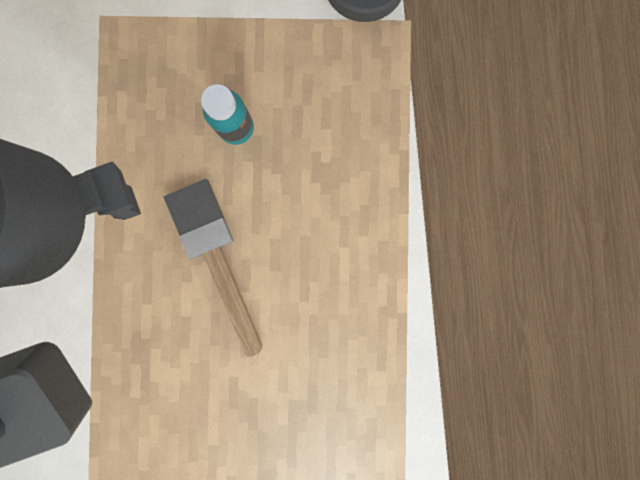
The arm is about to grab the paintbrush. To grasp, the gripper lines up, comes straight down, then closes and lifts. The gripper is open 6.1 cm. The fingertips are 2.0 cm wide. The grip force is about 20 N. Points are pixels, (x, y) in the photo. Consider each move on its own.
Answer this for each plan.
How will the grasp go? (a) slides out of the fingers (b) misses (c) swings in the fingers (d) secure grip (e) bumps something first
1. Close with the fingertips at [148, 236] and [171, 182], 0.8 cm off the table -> a
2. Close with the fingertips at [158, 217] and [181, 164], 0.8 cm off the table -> a
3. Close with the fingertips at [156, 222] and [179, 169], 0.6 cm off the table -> a
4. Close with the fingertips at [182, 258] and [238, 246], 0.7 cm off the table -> d
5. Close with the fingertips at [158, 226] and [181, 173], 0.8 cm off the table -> a
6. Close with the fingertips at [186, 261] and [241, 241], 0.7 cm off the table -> d
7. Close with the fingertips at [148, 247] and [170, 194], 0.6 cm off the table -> e
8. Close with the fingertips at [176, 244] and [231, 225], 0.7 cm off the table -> d
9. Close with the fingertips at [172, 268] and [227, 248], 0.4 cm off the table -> e
